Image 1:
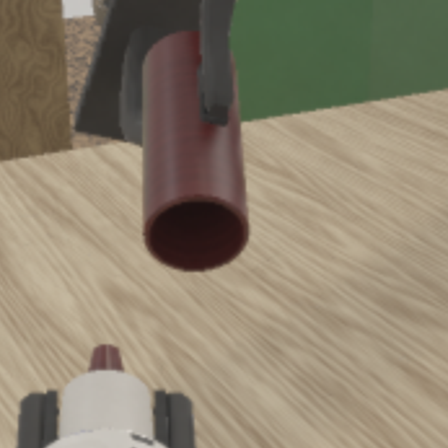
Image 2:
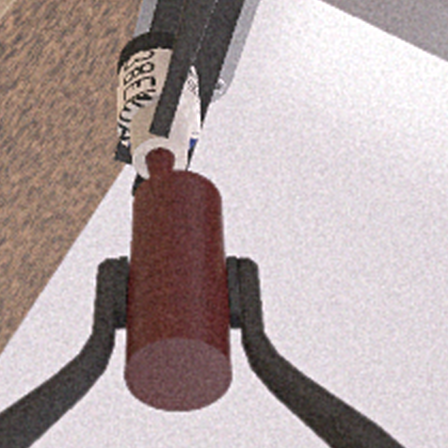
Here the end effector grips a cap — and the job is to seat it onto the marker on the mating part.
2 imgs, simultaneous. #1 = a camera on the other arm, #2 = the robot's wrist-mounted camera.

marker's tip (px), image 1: [106, 353]
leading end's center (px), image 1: [196, 235]
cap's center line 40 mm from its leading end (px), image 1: [189, 82]
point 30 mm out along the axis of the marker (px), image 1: [106, 208]
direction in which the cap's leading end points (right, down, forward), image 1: [-0.02, 0.76, -0.65]
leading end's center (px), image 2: [177, 204]
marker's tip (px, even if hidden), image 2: [160, 182]
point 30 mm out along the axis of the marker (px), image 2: [163, 278]
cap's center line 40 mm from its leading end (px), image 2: [178, 360]
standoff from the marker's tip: 25 mm
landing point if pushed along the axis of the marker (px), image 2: [173, 128]
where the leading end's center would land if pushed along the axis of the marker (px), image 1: [204, 356]

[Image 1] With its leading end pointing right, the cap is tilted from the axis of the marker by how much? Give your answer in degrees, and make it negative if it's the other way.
-1

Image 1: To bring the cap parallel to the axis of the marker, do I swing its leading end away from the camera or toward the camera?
away

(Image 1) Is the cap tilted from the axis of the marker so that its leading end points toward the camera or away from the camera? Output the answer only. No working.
toward

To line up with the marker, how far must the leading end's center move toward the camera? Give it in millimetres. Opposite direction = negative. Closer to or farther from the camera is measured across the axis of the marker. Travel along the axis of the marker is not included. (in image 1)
2

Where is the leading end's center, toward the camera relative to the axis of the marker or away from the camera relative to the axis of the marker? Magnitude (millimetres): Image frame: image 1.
away, 2 mm

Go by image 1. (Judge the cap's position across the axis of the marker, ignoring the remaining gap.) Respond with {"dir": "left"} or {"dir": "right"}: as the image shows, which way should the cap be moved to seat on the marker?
{"dir": "left"}

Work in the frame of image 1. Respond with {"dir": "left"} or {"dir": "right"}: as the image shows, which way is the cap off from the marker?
{"dir": "right"}
